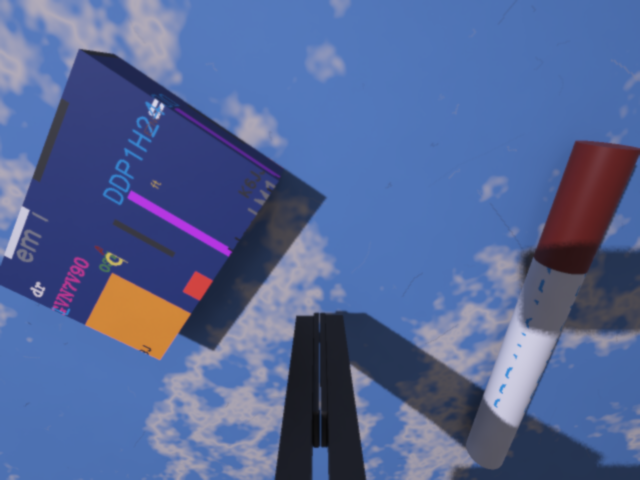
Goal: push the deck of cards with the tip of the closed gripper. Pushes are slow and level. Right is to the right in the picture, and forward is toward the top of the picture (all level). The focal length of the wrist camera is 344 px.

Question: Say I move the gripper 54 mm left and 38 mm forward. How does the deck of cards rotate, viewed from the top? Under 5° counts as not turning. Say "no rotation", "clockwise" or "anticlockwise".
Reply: no rotation
